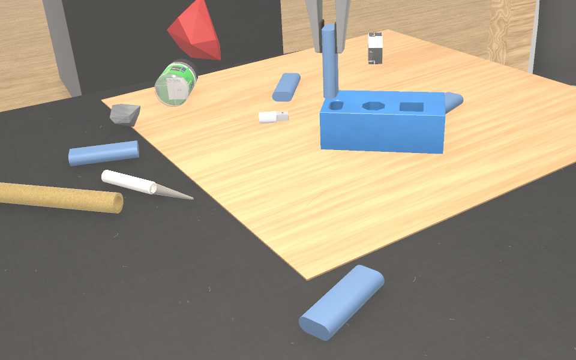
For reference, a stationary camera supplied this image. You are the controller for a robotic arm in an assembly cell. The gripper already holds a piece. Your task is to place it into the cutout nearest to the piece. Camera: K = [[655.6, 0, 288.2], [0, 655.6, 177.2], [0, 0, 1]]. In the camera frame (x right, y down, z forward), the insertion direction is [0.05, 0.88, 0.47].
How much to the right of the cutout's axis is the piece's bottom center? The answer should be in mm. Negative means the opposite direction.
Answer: -4.5
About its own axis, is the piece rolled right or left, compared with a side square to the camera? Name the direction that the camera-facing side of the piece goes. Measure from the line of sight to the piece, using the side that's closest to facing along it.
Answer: Left
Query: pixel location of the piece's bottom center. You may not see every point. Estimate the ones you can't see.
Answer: (331, 94)
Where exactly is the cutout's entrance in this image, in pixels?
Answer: (336, 104)
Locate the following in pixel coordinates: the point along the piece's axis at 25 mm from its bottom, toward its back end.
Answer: (330, 68)
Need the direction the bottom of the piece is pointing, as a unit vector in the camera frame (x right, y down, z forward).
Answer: [0.05, 0.88, 0.47]
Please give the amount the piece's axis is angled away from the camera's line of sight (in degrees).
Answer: 69
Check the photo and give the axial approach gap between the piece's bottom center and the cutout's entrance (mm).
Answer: 10.5
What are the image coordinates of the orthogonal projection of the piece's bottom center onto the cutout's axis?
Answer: (336, 94)
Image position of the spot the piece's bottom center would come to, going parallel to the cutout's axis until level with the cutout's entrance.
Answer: (331, 105)
